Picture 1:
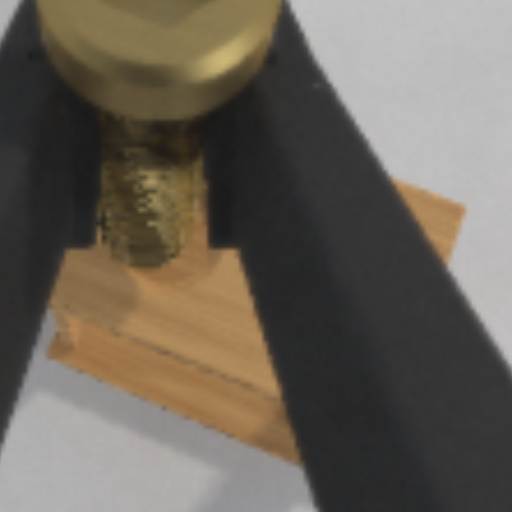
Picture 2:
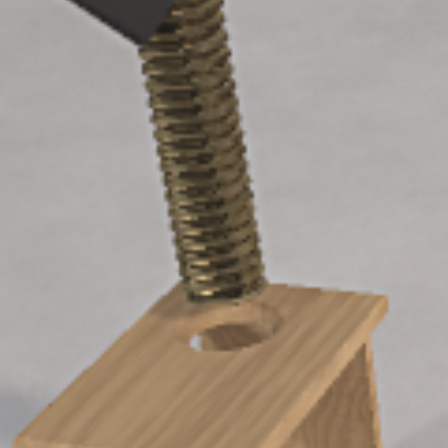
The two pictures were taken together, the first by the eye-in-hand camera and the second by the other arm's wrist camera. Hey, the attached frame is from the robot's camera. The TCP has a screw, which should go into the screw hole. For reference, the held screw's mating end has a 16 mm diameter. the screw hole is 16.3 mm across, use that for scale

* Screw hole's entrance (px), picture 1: (166, 233)
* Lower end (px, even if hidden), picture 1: (145, 225)
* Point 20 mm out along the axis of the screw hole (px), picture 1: (168, 200)
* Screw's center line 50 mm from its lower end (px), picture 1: (150, 126)
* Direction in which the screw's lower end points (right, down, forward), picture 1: [-0.01, 0.40, 0.92]
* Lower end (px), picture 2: (225, 290)
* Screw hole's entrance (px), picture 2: (228, 324)
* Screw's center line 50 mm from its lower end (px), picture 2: (179, 24)
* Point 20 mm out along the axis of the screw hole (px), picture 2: (212, 225)
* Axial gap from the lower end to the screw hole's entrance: 5.4 mm
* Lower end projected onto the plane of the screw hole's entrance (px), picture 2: (229, 316)
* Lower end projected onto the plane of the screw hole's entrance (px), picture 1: (145, 233)
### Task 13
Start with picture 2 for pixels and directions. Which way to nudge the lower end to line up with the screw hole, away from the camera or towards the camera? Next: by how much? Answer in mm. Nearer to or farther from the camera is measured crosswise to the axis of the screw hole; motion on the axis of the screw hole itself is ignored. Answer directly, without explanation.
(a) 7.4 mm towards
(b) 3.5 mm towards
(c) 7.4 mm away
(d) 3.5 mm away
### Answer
b
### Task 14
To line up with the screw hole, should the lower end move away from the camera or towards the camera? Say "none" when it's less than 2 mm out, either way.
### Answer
Towards
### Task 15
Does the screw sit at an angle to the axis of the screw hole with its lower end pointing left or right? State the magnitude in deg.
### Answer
0°
